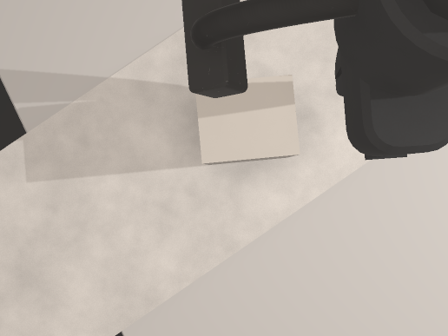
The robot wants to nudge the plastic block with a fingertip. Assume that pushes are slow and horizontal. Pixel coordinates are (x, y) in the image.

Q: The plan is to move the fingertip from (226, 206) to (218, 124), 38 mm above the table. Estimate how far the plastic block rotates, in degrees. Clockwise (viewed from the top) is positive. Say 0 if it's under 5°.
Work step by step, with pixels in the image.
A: In the image, it goes mostly up.
The center of mass is at (246, 124).
The push's line passes left of the center of mass.
Pushing up, left of the center of mass, turns it clockwise.
Answer: 41
